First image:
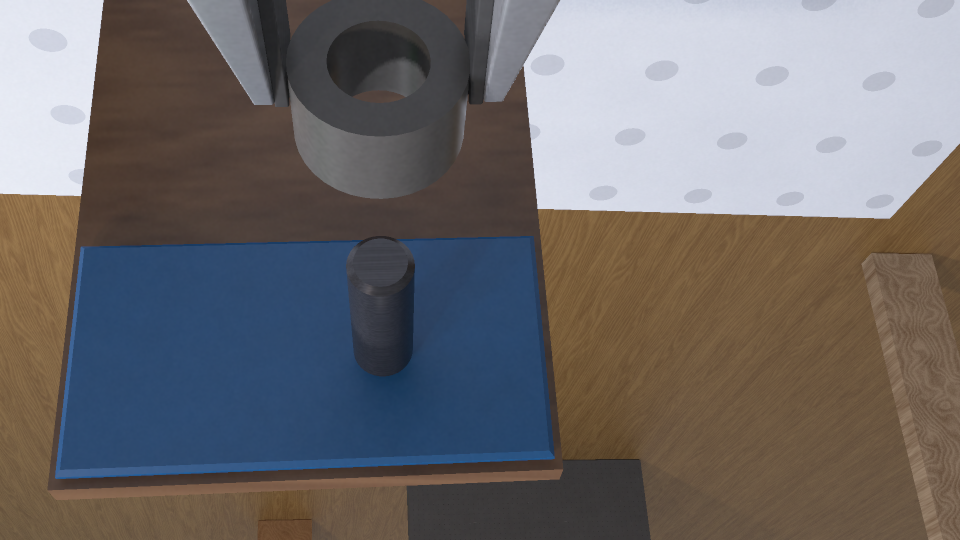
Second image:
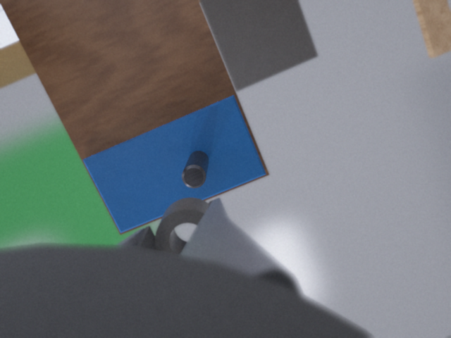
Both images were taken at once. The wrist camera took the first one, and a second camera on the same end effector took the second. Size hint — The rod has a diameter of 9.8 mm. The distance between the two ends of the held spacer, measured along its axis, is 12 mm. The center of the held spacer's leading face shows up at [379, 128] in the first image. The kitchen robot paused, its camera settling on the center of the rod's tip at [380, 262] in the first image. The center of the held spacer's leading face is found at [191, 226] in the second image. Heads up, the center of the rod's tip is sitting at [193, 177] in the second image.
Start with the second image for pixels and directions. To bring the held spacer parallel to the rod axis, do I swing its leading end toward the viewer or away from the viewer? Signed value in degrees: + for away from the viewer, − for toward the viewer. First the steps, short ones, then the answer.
Leading end at [191, 226]
10 mm back along its center line: [188, 238]
If it were straight, that would be at [188, 239]
The difference has a component of 0.6 px toward the viewer
At about 3.3 px/mm, that's 0.6 / 3.3 = 0.2 mm
Its tail end leans asin(0.2 / 10) = 1° that way, so its leading end points away from the viewer
Answer: -1
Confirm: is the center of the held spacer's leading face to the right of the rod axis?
yes
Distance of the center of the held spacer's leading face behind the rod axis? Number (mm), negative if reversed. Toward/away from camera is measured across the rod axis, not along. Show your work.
The second image: leading end at [191, 226], rod at [193, 177]
The first image: leading end at [379, 128], rod at [380, 262]
Let g be the gap along the axis, d the offset away from the second image's camera, and s the offset to the right in the second image
s ≈ 3.5 mm
In the second image it looks 14.5 mm out along the axis: 0.27 g + 0.96 d - 0.04 s = 14.5
In the first image it looks 14.6 mm out along the axis: 0.47 g - 0.69 d - 0.55 s = 14.6
Solving: g = 40.7 mm, d = 3.8 mm
Answer: 3.8
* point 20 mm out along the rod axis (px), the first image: [378, 188]
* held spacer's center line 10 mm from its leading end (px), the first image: [378, 70]
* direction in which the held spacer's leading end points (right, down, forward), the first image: [-0.07, 0.48, 0.88]
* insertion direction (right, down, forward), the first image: [-0.06, 0.46, 0.88]
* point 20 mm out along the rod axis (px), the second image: [189, 191]
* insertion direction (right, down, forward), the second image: [0.00, -0.24, 0.97]
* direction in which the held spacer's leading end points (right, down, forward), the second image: [0.00, -0.22, 0.98]
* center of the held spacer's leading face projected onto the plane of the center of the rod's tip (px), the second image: [199, 188]
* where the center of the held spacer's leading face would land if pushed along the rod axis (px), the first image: [383, 294]
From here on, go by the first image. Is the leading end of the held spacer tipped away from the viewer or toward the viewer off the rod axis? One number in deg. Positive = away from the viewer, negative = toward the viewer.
-1
